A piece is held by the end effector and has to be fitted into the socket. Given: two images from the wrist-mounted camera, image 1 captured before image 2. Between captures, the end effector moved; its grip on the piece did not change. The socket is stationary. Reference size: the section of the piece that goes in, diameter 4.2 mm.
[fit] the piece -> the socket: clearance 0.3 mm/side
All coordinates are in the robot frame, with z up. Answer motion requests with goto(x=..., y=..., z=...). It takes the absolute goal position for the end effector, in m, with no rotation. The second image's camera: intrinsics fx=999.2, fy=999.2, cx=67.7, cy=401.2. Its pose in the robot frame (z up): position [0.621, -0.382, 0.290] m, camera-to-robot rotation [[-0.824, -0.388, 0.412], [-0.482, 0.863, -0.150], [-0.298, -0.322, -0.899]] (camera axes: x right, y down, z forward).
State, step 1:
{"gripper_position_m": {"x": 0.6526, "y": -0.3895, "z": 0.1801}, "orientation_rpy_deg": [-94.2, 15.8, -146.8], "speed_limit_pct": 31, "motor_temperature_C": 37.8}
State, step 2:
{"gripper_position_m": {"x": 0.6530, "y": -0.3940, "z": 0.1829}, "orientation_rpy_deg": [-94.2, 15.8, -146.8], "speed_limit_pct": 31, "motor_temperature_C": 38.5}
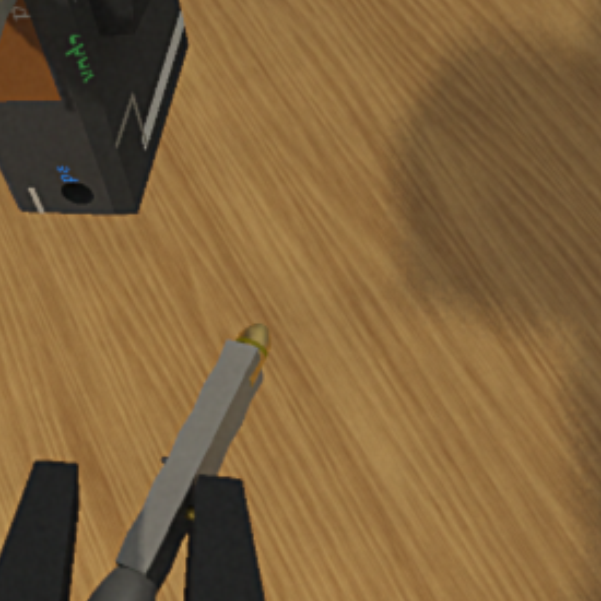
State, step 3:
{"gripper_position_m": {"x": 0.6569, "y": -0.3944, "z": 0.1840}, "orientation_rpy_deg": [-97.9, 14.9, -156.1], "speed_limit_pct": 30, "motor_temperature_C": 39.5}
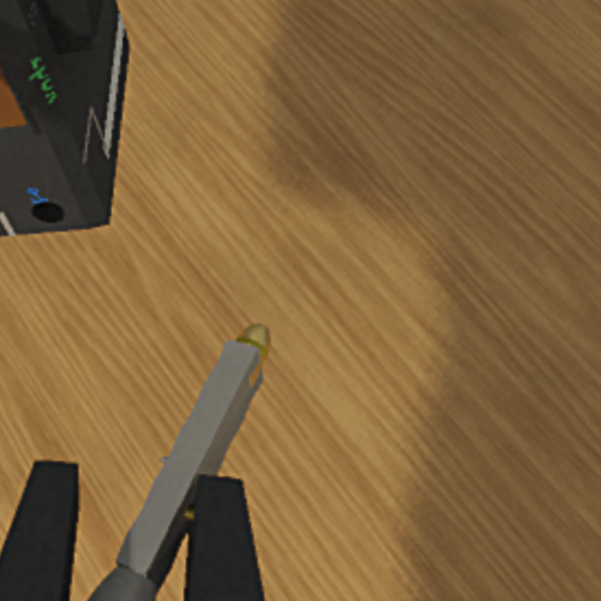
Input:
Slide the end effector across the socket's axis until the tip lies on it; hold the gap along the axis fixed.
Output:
goto(x=0.6840, y=-0.3811, z=0.1830)

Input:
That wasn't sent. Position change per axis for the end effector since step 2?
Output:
{"x": 0.0039, "y": -0.0004, "z": 0.0011}

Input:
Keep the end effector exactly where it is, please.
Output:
goto(x=0.6569, y=-0.3944, z=0.1840)
